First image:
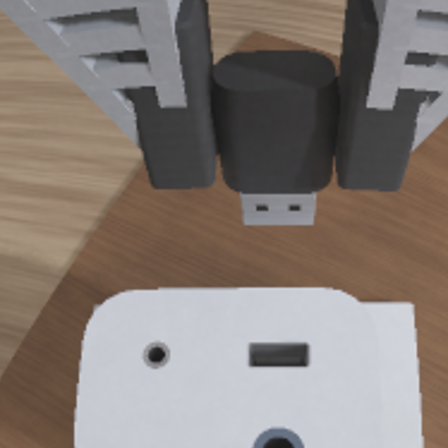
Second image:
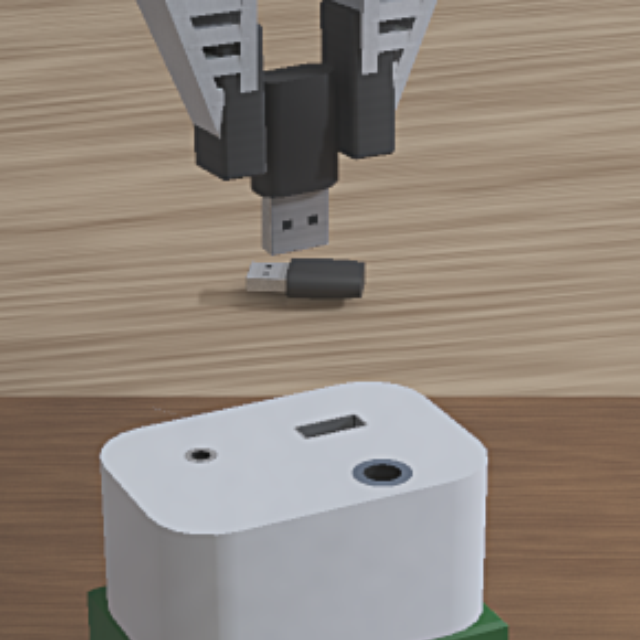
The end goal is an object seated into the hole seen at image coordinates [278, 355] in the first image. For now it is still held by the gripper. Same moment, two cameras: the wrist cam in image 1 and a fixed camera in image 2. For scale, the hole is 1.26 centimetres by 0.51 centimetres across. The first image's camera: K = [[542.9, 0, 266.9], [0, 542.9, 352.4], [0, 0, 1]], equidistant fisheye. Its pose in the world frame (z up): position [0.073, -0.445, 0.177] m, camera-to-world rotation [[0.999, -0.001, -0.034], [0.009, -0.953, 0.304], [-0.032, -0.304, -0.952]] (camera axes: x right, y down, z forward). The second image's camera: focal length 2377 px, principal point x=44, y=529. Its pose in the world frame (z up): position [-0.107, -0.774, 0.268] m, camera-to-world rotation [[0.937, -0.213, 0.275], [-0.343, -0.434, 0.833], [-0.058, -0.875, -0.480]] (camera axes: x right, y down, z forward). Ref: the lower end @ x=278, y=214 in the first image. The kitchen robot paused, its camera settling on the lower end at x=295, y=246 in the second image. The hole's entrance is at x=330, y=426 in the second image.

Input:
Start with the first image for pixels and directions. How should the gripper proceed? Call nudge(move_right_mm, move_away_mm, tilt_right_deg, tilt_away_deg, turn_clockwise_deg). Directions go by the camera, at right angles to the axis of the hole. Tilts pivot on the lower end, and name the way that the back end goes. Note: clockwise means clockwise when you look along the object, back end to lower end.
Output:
nudge(-0.8, -15.8, 0, 0, 0)
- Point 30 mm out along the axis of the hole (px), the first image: x=276, y=299
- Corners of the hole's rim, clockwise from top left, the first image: x=249, y=343, x=307, y=343, x=308, y=366, x=249, y=366
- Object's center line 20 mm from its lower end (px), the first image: x=276, y=140
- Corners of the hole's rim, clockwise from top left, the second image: x=294, y=427, x=354, y=414, x=366, y=425, x=306, y=438
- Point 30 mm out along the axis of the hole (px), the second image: x=330, y=279
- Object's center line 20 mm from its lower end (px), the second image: x=294, y=145
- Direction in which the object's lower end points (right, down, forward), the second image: [0.06, 0.88, 0.48]
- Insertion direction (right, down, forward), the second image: [0.06, 0.88, 0.48]
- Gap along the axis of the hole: 30.7 mm
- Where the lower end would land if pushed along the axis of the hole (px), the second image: x=296, y=393
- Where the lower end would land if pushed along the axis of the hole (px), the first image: x=280, y=287
